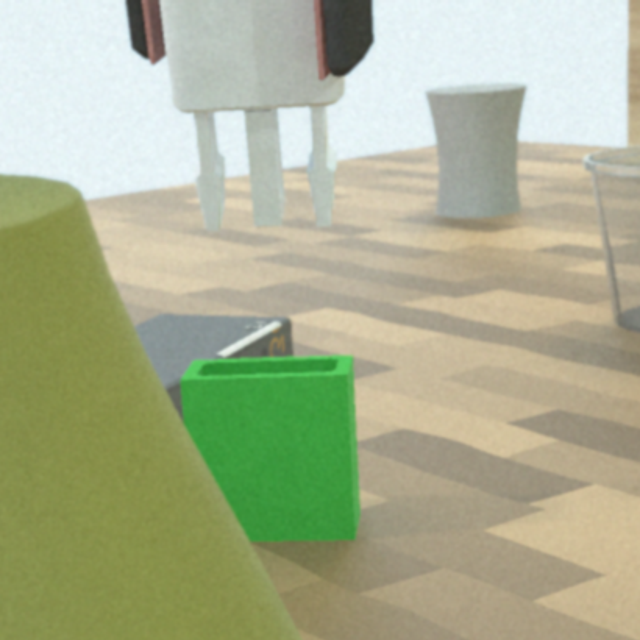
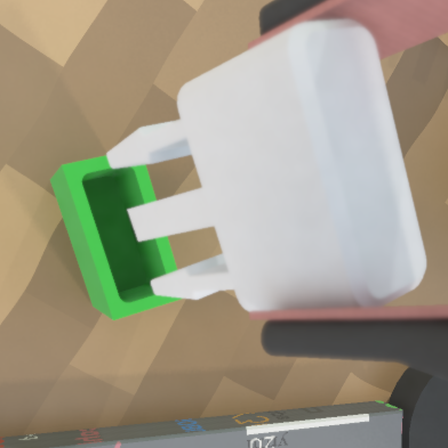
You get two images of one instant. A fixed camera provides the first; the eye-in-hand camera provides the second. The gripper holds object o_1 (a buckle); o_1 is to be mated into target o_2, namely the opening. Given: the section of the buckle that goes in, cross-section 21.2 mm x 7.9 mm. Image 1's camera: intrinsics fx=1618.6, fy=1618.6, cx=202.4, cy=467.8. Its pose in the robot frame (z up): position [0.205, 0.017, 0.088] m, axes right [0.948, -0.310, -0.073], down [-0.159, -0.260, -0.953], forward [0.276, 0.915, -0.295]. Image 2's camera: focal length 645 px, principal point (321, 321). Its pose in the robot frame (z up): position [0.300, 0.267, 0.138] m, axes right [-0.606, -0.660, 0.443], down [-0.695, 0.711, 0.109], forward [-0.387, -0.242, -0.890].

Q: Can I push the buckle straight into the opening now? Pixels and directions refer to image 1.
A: Not yet. Tilt the buckle's tail end 18 degrees further from the camera, pivoting on its leading end. Move the buckle 2 mm to the left and 1 mm further from the camera. Then push it straight in.
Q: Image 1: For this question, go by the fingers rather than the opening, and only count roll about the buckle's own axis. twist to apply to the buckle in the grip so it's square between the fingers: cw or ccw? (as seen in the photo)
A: cw
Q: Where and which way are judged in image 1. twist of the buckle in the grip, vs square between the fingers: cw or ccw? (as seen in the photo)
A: ccw
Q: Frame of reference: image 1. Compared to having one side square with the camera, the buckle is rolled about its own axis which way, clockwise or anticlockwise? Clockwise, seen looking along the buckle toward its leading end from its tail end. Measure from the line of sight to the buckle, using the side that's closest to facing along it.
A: Clockwise
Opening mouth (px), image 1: (267, 367)
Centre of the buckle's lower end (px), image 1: (270, 216)
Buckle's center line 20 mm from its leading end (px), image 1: (259, 93)
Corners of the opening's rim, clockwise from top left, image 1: (204, 362), (339, 358), (334, 371), (195, 376)
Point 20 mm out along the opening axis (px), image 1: (260, 241)
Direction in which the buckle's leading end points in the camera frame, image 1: [0.10, 0.82, 0.57]
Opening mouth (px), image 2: (127, 234)
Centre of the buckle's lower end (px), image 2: (157, 218)
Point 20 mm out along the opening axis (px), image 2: (152, 233)
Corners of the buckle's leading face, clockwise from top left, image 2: (105, 152), (158, 141), (203, 277), (155, 295)
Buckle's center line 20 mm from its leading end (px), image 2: (246, 195)
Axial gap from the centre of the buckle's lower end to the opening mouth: 24 mm
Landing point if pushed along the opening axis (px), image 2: (125, 223)
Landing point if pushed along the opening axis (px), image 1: (279, 367)
